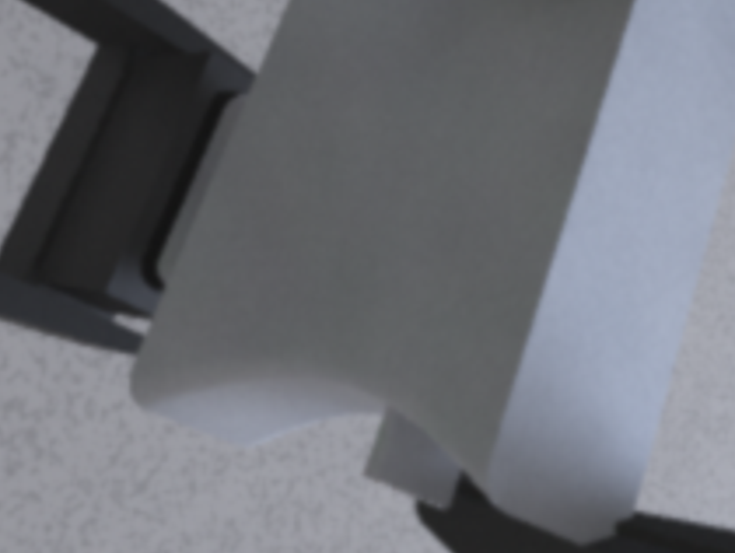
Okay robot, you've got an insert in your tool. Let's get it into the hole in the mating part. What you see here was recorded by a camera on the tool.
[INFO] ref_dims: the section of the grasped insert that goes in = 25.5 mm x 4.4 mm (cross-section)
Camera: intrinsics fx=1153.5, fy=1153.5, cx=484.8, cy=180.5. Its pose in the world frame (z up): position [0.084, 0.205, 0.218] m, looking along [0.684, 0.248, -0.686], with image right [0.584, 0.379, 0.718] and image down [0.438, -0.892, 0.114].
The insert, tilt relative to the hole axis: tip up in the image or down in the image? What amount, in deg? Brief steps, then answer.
Tip at (206, 189)
50 mm back along its center line: (523, 204)
If it were straight, that would be at (523, 204)
The difference has a component of 0.2 px down in the image
At about 10.96 px/mm, that's 0.2 / 10.96 = 0.0 mm
Its rear end leans asin(0.0 / 50) = 0° that way
Answer: 0 deg

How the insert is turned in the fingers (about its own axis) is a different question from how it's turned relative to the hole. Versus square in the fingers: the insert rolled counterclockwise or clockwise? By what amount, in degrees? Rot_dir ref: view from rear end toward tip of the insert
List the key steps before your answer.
Across its tip, its midline runs from (167, 280) to (243, 103)
Square in the fingers, that would run from (201, 288) to (212, 91)
So it's rolled about 23° clockwise
Answer: 23 deg clockwise

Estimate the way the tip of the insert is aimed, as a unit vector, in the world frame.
[0.02, -0.09, -1.00]

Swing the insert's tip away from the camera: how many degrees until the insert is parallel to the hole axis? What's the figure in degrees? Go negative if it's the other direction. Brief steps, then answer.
Tip at (206, 189)
50 mm back along its center line: (523, 204)
If it were straight, that would be at (523, 204)
The difference has a component of 0.4 px toward the camera
At about 7.08 px/mm, that's 0.4 / 7.08 = 0.1 mm
Its rear end leans asin(0.1 / 50) = 0° that way
Answer: 0

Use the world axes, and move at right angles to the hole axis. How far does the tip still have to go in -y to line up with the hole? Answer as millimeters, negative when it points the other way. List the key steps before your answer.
Move down in the image ≈ -0.3 mm, along [0.40, -0.91, 0.09]
Move away from the camera ≈ 0.0 mm, along [0.92, 0.40, -0.02]
y: -0.3 × -0.91 + 0.0 × 0.4 = 0.3 mm
Answer: -0.3

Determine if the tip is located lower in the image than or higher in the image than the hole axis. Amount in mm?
0.3 mm lower

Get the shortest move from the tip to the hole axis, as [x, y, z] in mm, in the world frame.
[-0.1, 0.2, 0.0]
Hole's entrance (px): (196, 187)
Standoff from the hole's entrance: 2.1 mm
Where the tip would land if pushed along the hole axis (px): (196, 189)
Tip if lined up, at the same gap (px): (206, 187)
